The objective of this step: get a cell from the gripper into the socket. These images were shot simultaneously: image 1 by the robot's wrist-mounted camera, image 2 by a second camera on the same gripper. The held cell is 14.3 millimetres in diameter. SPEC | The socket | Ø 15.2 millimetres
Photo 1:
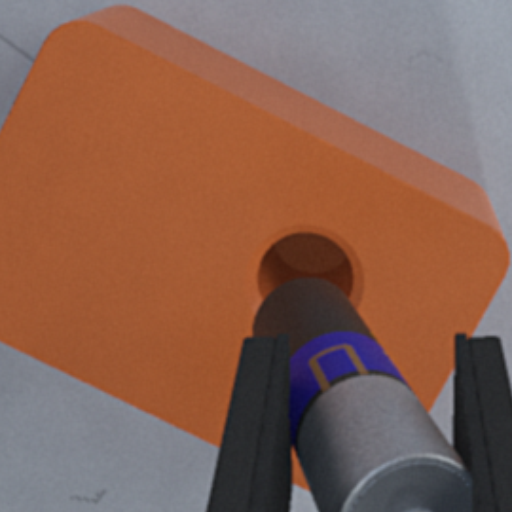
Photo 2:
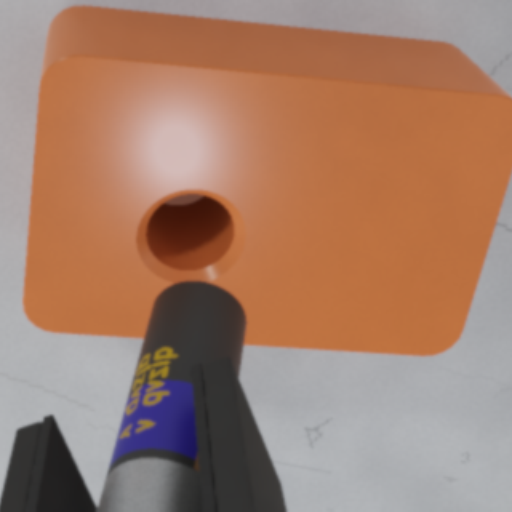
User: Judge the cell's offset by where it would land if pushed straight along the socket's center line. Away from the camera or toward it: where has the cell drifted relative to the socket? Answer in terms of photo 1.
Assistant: Toward it

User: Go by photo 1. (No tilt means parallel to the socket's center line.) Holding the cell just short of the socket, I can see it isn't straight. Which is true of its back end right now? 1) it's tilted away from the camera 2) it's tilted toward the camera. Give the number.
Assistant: 2

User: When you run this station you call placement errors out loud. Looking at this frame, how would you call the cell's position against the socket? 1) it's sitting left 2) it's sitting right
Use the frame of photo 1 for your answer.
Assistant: 2

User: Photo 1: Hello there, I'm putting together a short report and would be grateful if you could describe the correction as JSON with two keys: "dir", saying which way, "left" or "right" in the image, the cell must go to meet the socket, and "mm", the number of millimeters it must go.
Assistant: {"dir": "left", "mm": 1}

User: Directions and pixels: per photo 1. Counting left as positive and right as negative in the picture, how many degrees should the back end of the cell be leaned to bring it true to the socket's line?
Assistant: 15°
